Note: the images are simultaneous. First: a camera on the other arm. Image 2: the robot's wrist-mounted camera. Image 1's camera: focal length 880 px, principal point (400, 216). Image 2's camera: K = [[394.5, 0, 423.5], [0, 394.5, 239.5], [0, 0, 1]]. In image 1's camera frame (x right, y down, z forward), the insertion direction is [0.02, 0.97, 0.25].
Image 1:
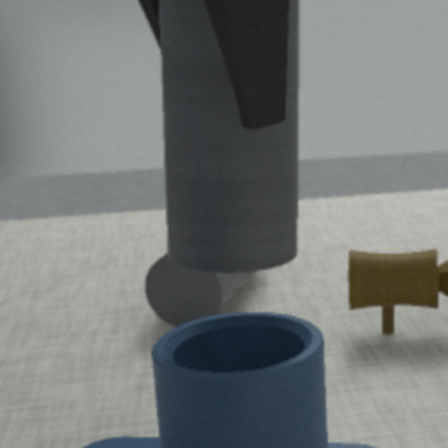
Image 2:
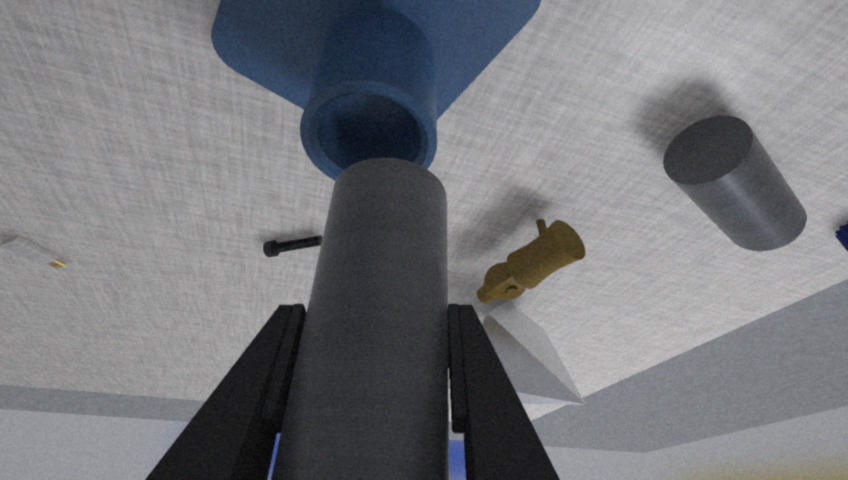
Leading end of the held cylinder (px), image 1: (233, 253)
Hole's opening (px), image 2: (369, 144)
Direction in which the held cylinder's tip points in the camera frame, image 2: [0.03, -0.82, 0.57]
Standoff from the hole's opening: 19.6 mm
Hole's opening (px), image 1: (238, 341)
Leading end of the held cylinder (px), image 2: (390, 199)
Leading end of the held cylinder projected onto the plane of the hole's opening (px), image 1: (238, 329)
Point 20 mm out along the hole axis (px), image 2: (363, 193)
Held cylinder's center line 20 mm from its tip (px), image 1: (232, 170)
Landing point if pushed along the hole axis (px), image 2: (393, 151)
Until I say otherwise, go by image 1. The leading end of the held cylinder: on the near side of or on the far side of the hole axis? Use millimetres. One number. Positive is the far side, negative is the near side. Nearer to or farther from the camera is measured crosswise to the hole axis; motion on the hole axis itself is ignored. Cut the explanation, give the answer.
7.5
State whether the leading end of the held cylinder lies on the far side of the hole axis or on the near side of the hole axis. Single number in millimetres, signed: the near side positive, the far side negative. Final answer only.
-7.5
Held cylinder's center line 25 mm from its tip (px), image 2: (382, 281)
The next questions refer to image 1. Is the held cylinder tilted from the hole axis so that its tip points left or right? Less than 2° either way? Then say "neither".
Left
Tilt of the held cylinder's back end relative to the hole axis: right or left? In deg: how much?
3° right
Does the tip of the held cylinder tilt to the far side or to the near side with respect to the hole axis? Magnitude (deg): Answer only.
1° to the far side
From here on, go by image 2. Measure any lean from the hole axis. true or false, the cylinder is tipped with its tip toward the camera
true
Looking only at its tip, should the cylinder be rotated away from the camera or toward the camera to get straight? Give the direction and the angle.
Away from the camera, 3°
